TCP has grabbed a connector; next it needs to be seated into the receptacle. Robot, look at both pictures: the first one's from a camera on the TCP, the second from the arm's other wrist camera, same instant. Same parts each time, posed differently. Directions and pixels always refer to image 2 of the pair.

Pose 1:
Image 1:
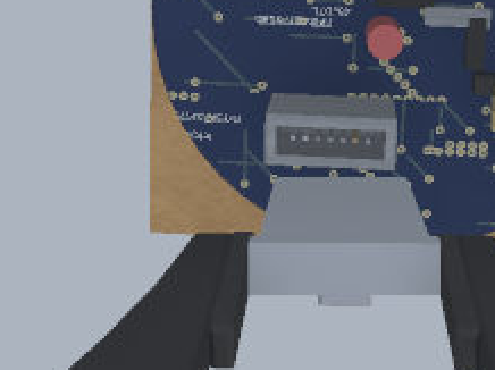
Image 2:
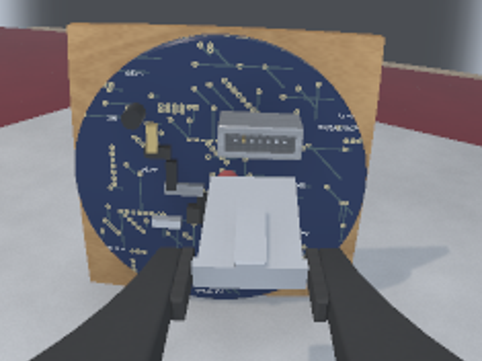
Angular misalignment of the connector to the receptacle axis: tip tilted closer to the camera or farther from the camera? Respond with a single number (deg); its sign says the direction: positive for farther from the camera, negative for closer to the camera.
-8.5
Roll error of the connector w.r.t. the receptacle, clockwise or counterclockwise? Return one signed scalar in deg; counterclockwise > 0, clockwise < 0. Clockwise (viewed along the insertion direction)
2.4
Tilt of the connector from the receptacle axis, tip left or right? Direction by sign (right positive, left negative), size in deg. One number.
1.1
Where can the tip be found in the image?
(252, 185)
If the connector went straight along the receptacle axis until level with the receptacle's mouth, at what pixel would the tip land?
(252, 146)
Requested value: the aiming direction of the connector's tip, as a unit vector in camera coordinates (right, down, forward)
[0.04, -0.43, 0.90]

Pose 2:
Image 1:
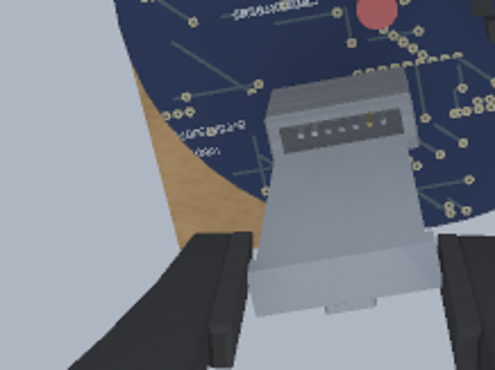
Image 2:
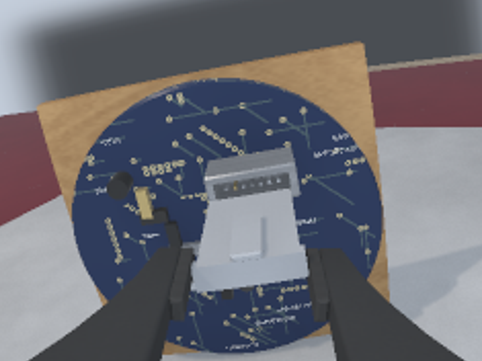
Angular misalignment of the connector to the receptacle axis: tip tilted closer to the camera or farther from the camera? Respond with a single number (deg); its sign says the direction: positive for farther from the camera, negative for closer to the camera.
-0.1
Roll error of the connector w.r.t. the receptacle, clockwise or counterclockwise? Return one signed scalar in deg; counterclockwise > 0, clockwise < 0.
0.0
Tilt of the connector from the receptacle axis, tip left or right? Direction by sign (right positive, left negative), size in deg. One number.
0.4
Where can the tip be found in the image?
(251, 203)
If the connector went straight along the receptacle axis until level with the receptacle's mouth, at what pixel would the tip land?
(251, 188)
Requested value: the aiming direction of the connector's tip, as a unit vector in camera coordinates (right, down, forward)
[0.04, -0.22, 0.97]

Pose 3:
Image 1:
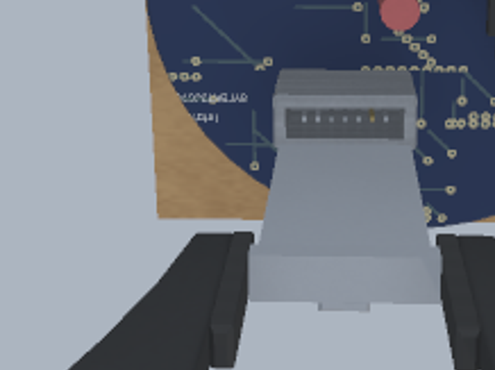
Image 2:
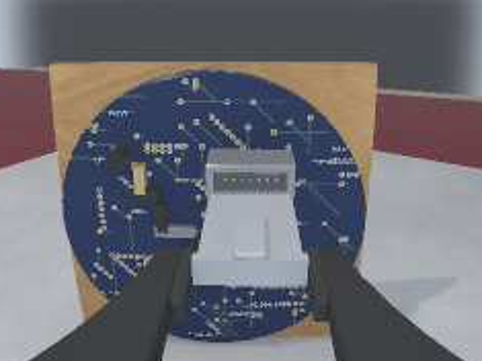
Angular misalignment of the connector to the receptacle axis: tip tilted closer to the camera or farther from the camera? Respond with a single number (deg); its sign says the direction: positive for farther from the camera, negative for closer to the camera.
0.0
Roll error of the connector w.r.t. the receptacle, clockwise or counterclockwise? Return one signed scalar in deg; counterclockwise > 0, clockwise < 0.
0.0
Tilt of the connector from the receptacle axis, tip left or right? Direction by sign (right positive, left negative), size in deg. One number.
0.0
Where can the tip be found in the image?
(250, 204)
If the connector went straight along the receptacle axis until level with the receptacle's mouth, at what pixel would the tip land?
(250, 182)
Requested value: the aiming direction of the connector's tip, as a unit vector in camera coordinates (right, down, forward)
[0.03, -0.22, 0.98]

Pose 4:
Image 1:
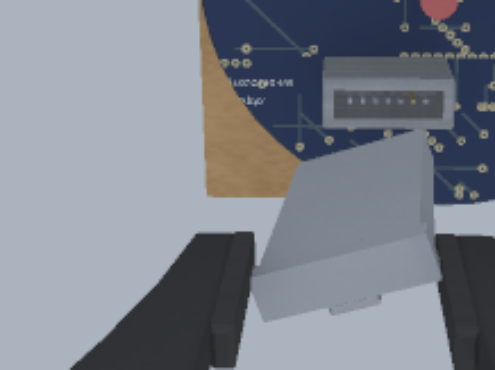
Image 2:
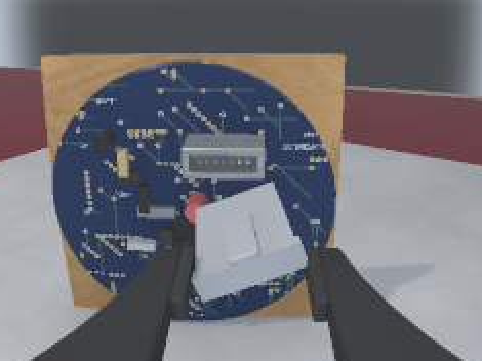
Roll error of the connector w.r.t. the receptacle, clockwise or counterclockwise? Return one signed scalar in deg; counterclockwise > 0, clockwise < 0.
19.8
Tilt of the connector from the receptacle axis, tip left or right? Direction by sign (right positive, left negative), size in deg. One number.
-6.3
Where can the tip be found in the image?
(237, 203)
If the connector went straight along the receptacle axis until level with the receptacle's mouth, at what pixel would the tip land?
(239, 167)
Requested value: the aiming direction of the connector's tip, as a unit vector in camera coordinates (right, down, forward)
[-0.08, -0.22, 0.97]
